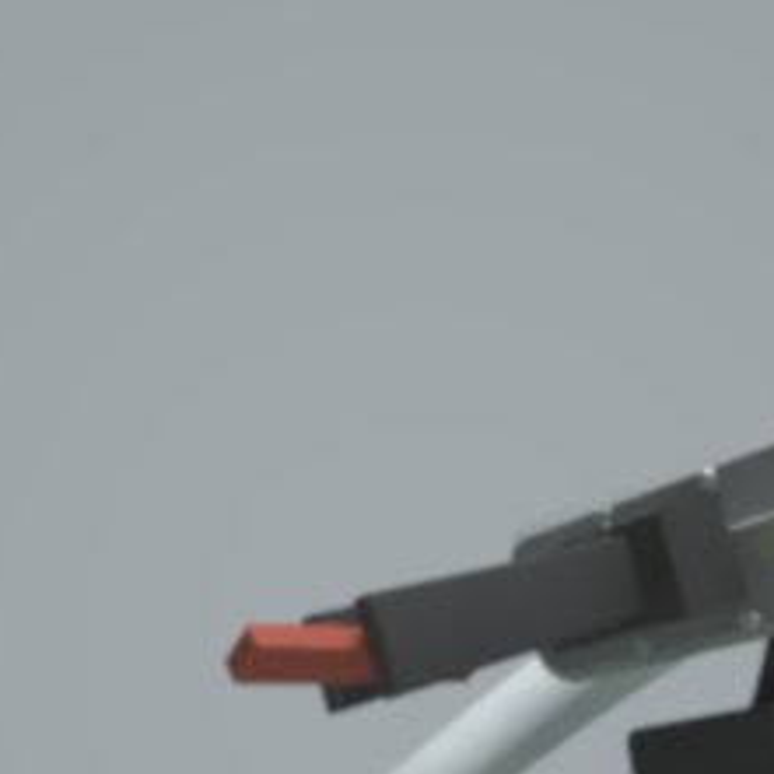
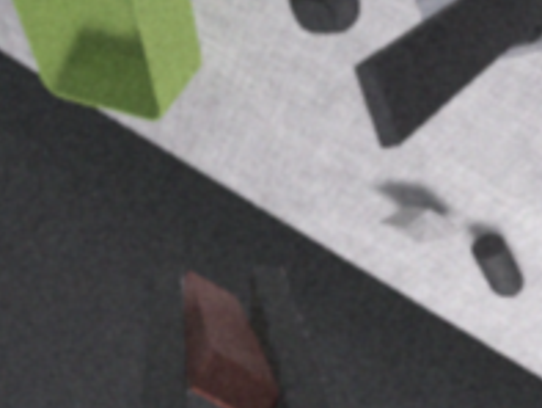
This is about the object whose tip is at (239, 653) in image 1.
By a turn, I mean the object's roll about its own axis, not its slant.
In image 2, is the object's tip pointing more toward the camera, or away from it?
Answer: Away

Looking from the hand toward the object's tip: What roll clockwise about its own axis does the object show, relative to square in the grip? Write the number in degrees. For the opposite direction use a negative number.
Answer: 30

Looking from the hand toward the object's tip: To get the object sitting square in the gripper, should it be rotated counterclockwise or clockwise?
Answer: Counterclockwise
